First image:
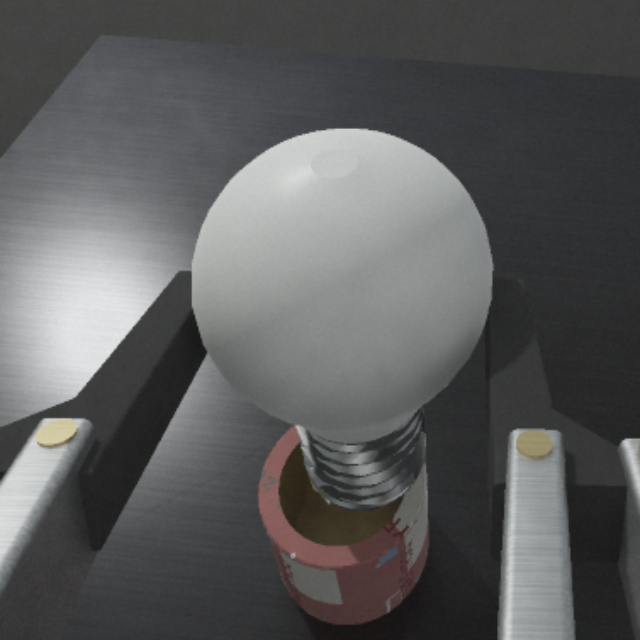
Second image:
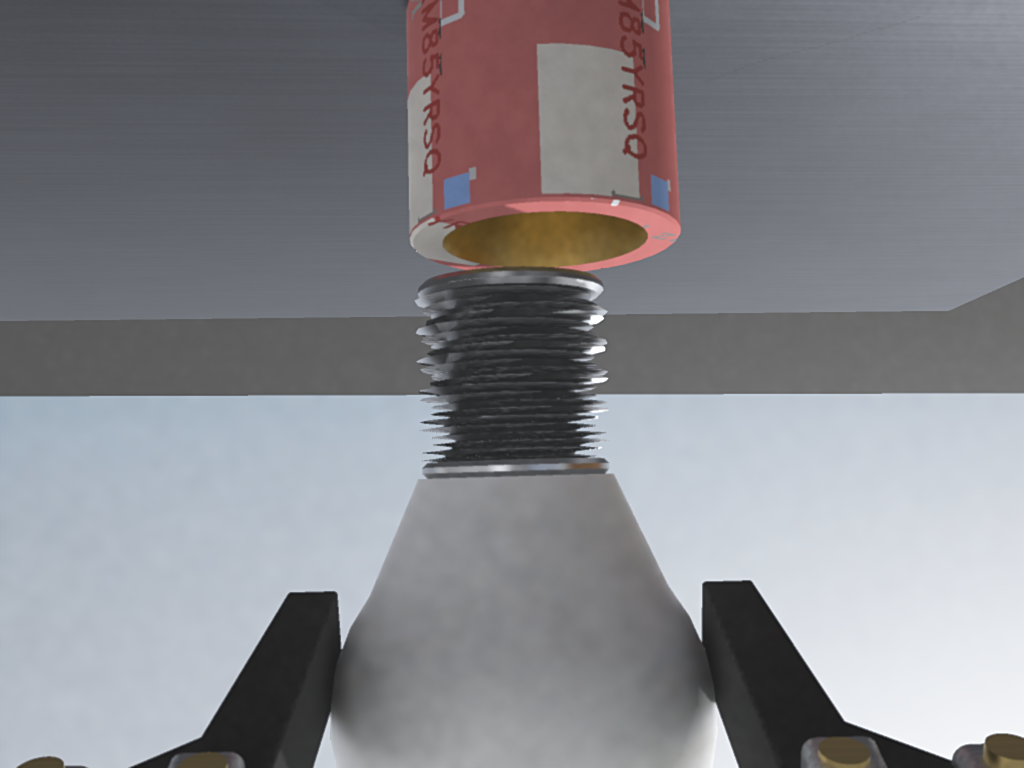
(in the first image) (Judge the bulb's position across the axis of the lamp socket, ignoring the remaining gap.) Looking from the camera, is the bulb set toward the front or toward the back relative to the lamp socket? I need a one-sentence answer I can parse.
It is set toward the back.
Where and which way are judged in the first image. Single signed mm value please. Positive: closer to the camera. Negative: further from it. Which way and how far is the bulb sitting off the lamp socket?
-1.9
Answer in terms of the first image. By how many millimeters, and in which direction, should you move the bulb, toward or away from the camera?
1.9 mm toward the camera
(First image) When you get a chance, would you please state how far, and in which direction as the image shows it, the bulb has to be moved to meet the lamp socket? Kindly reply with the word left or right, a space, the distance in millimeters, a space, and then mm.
left 5.4 mm
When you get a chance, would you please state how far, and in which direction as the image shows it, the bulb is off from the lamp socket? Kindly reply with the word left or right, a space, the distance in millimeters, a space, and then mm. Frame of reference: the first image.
right 5.4 mm
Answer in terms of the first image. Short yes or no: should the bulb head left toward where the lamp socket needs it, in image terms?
Yes
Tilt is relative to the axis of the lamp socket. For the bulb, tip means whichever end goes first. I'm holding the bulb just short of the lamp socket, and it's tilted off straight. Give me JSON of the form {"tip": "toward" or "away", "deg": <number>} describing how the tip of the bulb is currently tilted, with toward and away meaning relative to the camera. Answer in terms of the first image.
{"tip": "toward", "deg": 3.4}
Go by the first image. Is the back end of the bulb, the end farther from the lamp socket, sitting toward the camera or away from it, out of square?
Away from it
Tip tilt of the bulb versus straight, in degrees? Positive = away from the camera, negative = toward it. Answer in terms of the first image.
-3.4°
